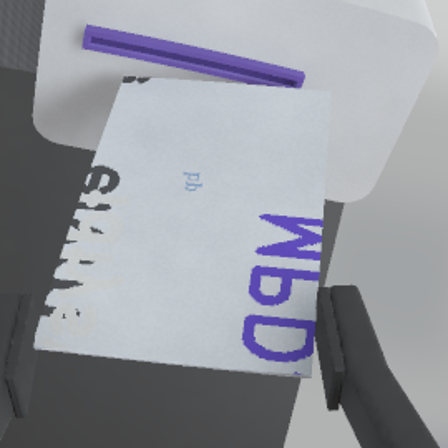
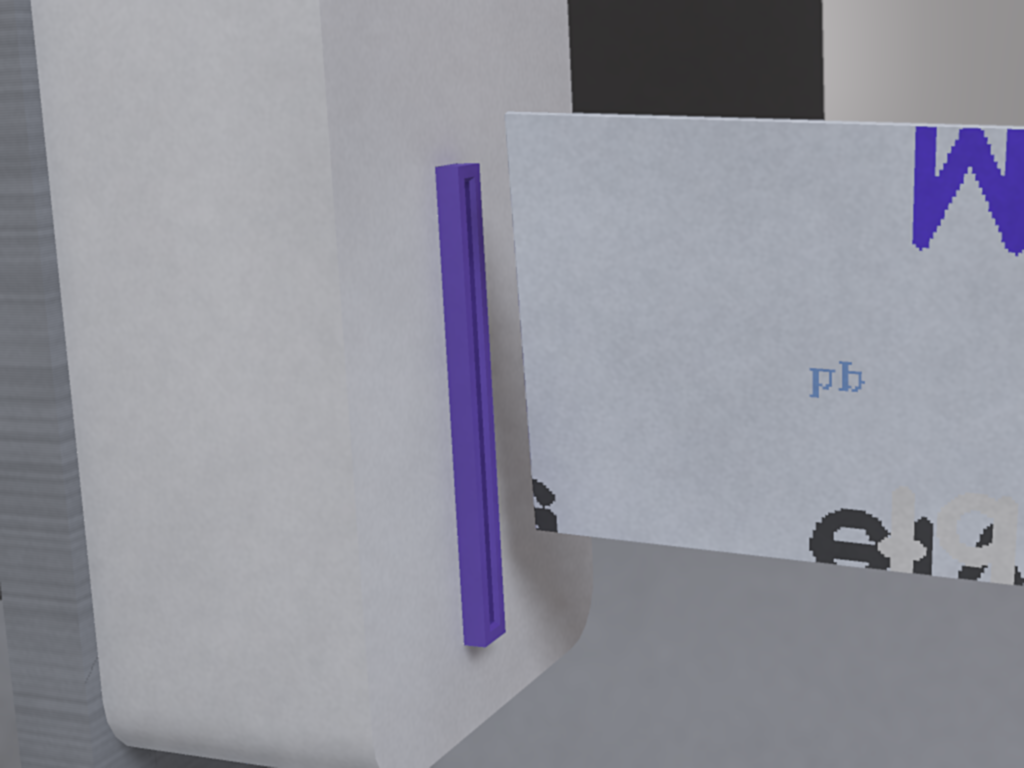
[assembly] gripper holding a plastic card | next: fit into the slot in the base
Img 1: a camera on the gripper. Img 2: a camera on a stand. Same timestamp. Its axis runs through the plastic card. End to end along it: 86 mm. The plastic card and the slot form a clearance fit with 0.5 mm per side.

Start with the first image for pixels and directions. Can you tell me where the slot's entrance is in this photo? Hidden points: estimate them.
(193, 61)
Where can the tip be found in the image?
(226, 83)
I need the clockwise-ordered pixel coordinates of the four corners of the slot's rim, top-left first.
(93, 38), (293, 81), (291, 87), (92, 44)
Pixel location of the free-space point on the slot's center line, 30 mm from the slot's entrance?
(183, 129)
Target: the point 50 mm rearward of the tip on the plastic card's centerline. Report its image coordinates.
(196, 223)
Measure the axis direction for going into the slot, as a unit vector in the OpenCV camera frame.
[0.03, -0.77, 0.64]
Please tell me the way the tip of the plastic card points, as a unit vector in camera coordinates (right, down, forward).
[0.11, -0.80, 0.59]
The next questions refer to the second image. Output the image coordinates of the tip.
(521, 331)
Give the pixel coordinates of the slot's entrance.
(482, 408)
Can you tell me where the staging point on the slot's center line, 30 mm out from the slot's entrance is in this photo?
(718, 418)
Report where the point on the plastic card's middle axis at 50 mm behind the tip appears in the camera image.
(948, 363)
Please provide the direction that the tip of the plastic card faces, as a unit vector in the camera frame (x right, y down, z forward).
[-0.94, -0.08, 0.33]
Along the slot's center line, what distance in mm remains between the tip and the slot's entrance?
5.3 mm
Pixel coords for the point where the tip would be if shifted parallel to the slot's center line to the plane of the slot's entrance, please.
(482, 331)
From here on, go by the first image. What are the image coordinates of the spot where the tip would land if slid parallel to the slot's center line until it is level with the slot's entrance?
(227, 72)
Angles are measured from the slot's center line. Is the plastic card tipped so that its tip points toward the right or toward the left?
Its tip points toward the right.
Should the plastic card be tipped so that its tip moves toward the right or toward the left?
Its tip should move toward the left.
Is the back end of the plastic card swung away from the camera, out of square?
Yes
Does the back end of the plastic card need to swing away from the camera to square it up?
No
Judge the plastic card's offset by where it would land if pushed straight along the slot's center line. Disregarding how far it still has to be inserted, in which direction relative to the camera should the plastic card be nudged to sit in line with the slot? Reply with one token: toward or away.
toward
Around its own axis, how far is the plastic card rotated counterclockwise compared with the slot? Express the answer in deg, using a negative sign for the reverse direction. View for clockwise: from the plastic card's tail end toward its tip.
13
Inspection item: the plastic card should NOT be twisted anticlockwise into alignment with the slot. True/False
True
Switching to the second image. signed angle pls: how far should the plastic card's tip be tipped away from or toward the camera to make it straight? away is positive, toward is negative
+5°
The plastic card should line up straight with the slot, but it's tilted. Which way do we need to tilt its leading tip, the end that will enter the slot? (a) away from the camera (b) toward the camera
a
